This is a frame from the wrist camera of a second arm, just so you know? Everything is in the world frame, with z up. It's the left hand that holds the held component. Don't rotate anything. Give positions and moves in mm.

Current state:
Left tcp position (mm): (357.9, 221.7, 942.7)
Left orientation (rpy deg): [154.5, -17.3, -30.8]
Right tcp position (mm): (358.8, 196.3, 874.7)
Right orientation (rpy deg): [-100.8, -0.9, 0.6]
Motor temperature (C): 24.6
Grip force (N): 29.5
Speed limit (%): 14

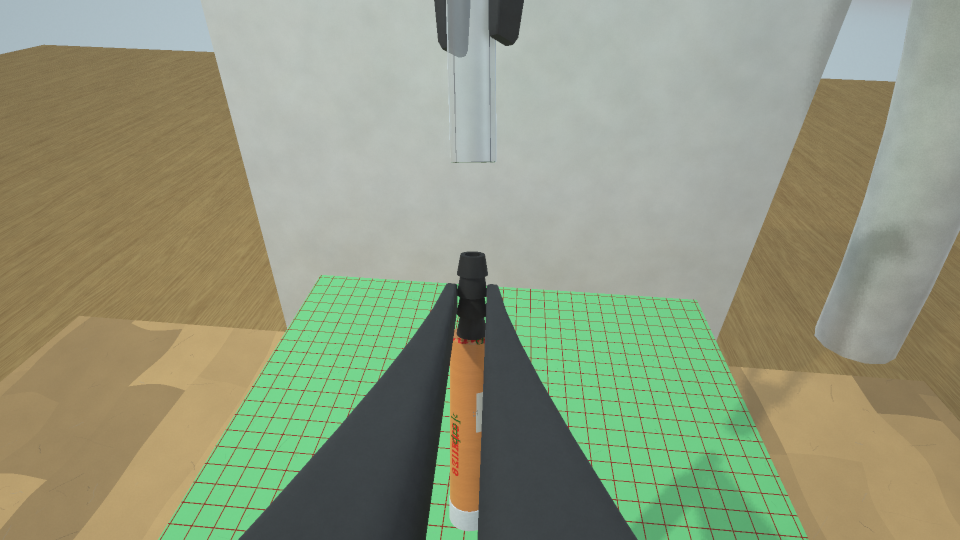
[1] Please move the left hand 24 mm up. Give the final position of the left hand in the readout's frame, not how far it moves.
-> (357.9, 221.7, 966.7)
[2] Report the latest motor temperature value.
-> 24.6 C
